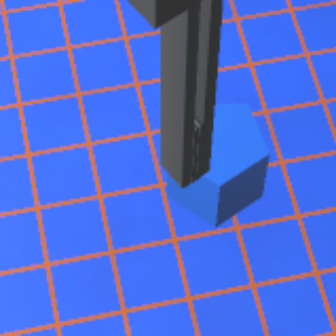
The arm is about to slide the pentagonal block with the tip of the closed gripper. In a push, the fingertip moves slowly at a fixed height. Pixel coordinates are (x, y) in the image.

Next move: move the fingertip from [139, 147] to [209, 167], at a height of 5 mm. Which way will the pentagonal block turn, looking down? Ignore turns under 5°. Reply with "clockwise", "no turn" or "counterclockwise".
clockwise
